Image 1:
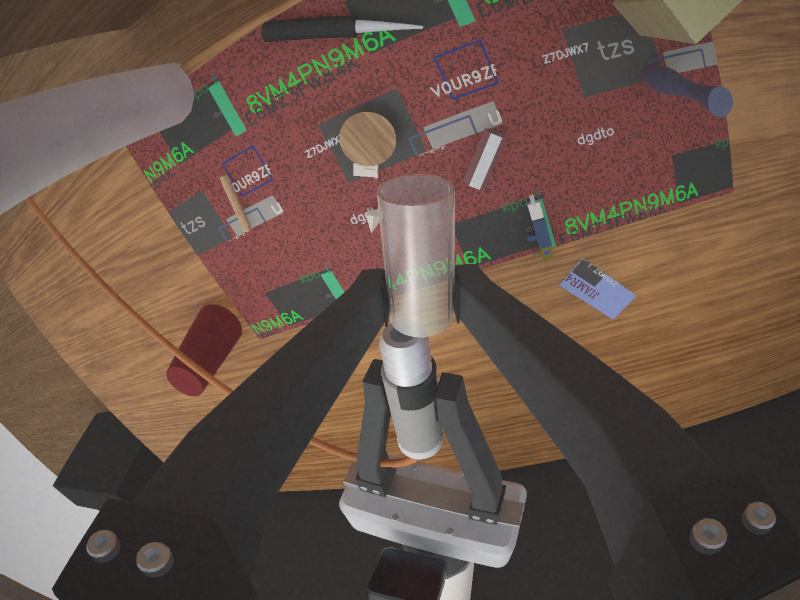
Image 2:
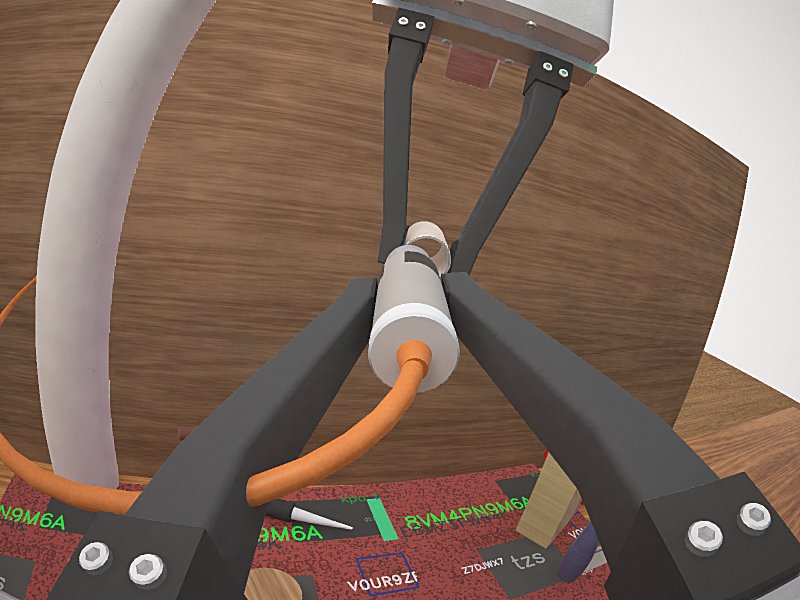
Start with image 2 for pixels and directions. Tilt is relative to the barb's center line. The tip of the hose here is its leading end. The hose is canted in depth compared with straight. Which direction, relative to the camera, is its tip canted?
Toward the camera
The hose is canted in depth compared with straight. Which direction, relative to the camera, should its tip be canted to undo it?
Away from the camera
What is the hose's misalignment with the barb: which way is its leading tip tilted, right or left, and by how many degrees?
Left, 2 degrees
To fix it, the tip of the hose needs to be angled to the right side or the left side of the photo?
It needs to be angled to the right side.
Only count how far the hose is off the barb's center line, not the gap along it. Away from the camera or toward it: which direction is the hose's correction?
Toward the camera.
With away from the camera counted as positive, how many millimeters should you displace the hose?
-2 mm
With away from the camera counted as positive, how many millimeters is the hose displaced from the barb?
2 mm
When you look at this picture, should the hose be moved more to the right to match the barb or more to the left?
left
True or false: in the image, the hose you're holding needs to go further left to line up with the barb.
True
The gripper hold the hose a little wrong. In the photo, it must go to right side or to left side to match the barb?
Left side
